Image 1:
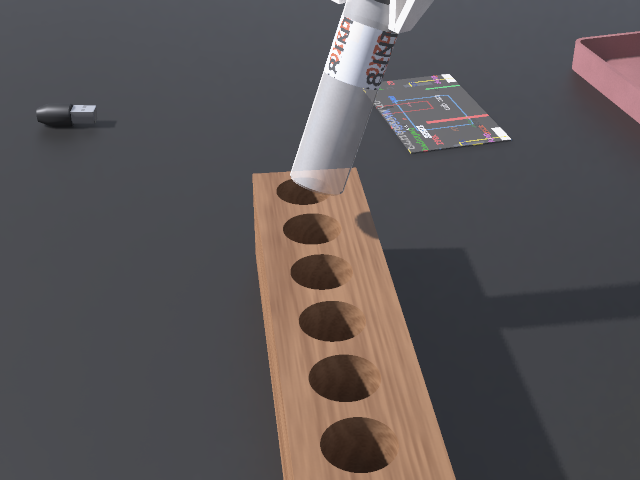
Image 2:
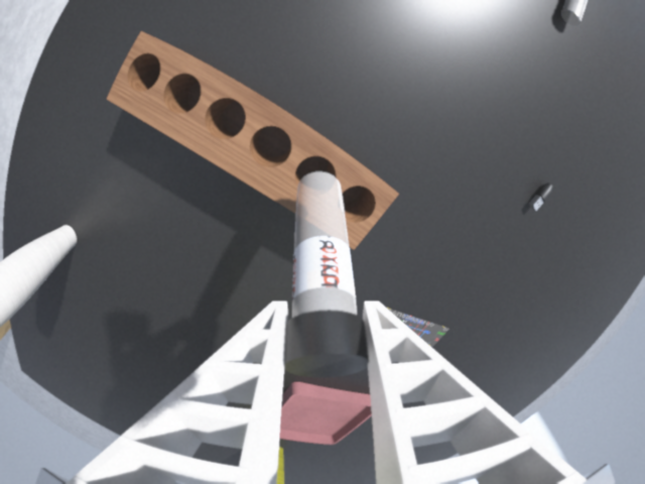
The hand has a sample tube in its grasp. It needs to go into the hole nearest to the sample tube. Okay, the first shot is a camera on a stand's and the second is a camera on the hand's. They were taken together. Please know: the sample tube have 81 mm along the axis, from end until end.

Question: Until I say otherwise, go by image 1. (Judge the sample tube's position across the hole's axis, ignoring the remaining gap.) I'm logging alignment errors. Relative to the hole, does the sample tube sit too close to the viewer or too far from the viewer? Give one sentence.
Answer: It sits too far from the viewer.
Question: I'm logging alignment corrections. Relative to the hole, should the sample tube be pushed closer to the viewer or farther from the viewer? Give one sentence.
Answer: It should be pushed closer to the viewer.
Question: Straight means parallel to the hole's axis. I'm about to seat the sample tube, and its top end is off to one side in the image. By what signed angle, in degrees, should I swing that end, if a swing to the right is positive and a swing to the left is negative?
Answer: -18°
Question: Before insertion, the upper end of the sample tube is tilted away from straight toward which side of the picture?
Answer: Right
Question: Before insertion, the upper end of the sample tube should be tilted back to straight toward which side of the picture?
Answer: Left
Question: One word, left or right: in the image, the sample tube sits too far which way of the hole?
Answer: right
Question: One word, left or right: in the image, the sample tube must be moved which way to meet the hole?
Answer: left
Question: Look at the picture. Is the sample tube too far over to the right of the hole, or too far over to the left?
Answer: right
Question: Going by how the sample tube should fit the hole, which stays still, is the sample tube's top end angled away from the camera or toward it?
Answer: The top end is angled 13 degrees away from the camera.
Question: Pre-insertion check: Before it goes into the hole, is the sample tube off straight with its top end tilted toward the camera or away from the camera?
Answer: Its top end is tilted 13° away from the camera.
